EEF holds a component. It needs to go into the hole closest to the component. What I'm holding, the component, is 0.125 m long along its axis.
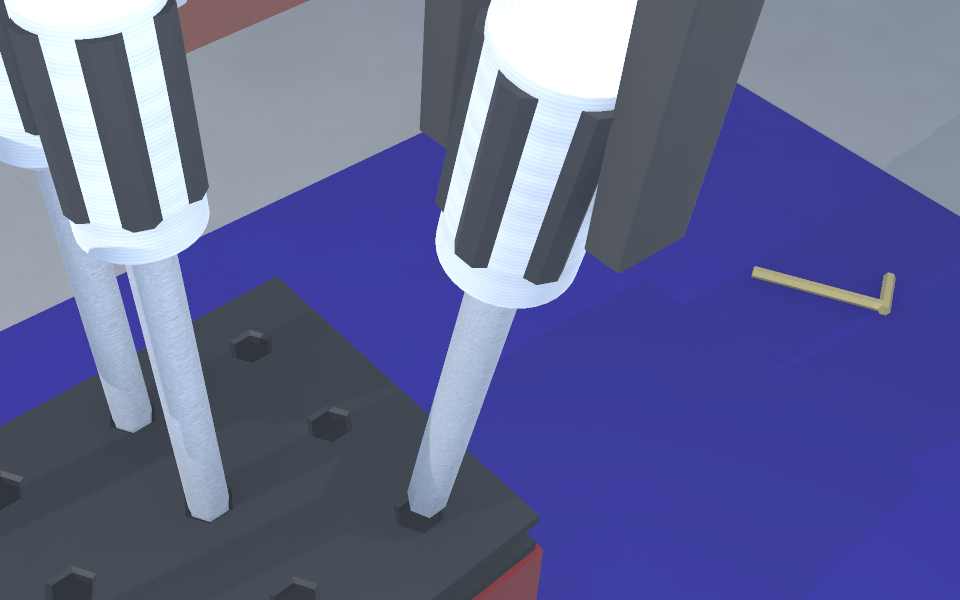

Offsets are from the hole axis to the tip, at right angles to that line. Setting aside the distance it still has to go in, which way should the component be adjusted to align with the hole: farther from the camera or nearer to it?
Nearer

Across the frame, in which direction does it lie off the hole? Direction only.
right

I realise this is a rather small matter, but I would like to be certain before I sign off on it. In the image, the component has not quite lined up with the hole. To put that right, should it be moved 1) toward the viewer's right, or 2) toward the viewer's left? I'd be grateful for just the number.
2

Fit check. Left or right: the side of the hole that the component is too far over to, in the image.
Right

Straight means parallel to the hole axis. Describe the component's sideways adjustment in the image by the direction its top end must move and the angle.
Left, 8°

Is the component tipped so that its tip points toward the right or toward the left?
Its tip points toward the left.

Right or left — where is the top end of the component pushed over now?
It is pushed over to the right.

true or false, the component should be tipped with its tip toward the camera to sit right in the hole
true

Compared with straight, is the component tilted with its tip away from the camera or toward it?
It's tilted with its tip away from the camera.

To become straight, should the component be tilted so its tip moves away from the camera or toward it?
It should be tilted so its tip moves toward the camera.
